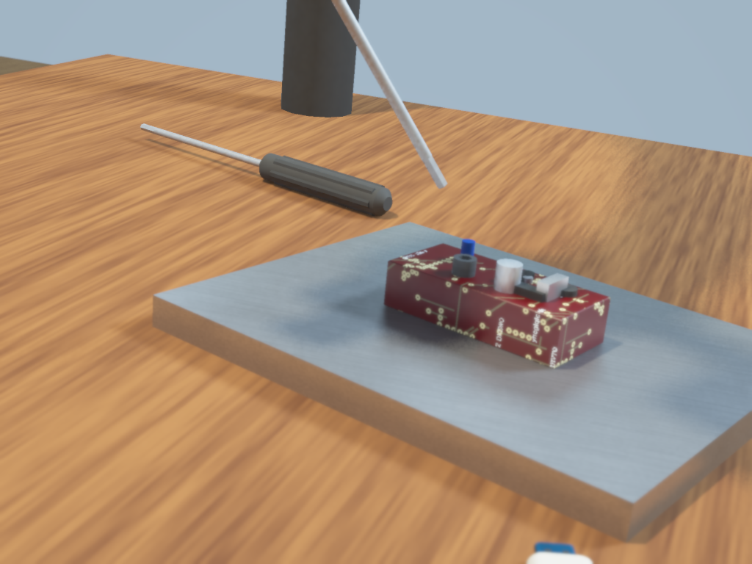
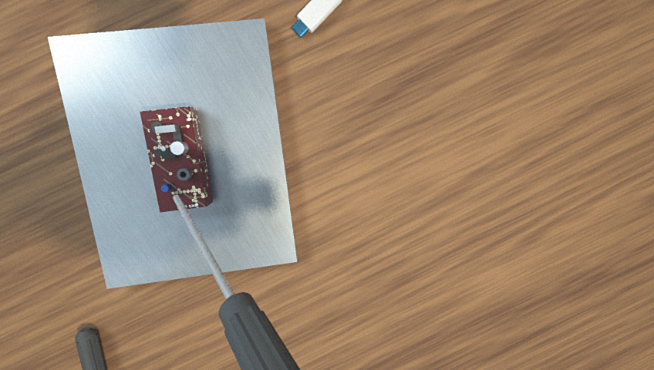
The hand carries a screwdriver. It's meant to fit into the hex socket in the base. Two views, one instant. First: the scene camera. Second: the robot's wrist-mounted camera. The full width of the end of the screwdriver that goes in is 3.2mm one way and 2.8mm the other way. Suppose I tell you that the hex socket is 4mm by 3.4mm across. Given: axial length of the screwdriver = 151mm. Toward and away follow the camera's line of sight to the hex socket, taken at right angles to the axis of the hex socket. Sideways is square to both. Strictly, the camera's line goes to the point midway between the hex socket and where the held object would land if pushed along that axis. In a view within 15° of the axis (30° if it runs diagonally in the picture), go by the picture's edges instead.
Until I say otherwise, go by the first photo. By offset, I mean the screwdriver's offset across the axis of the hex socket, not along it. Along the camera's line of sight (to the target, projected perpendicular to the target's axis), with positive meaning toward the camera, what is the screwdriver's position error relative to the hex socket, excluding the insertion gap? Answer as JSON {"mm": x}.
{"mm": -4}

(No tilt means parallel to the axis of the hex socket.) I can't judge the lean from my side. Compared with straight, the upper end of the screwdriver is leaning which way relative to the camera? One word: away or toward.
toward

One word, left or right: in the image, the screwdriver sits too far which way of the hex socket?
left

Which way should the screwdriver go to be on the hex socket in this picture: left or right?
right

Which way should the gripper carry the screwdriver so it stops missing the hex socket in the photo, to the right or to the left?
It should carry it to the right.

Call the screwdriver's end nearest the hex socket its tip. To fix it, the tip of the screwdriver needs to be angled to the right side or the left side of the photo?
It needs to be angled to the left side.

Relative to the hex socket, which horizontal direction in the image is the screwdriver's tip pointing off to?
Right
